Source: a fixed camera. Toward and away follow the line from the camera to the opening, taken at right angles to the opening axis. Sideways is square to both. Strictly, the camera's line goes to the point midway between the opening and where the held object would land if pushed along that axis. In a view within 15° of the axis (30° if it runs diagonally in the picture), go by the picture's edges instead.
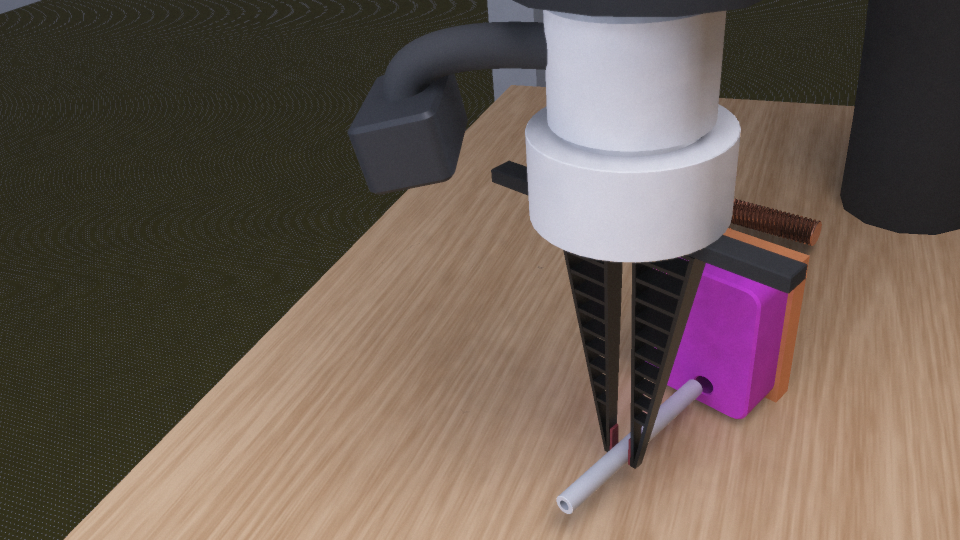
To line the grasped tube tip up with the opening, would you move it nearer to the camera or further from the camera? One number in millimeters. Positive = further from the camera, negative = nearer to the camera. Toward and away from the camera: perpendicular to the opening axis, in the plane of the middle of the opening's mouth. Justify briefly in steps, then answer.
Leading end at (694, 387), opening at (703, 385)
Gap along the axis ≈ 4.5 mm
Pushed straight in, it lands at (700, 382)
Its miss has a component of 0.1 px further from the camera
Scale that way ≈ 1.46 px/mm
Offset = 0.1 / 1.46 = 0.1 mm
Answer: -0.1

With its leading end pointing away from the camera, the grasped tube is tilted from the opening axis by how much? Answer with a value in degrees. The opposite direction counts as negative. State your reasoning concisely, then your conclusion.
Leading end at (694, 387)
50 mm back along its center line: (630, 445)
If it were straight, that would be at (628, 448)
The difference has a component of 3.7 px nearer to the camera
At about 1.38 px/mm, that's 3.7 / 1.38 = 2.7 mm
Its back end leans asin(2.7 / 50) = 3° that way, so its leading end points further from the camera
Answer: 3

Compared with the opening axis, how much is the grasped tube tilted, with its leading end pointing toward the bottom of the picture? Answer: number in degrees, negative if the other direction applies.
0
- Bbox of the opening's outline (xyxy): [694, 376, 712, 394]
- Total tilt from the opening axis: 3°
